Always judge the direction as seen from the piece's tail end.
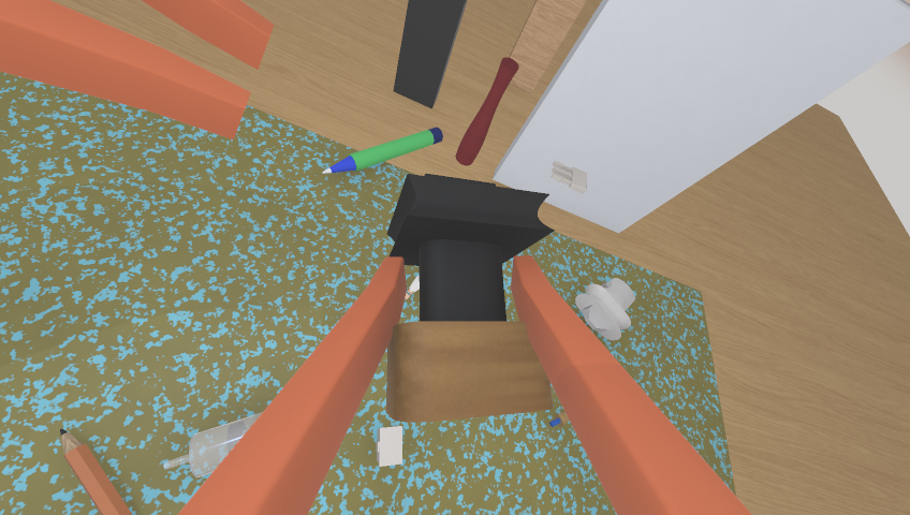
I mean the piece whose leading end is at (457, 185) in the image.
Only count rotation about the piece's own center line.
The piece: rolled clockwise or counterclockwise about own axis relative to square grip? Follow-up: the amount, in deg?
Clockwise, 19 degrees
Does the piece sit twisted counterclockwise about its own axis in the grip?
No
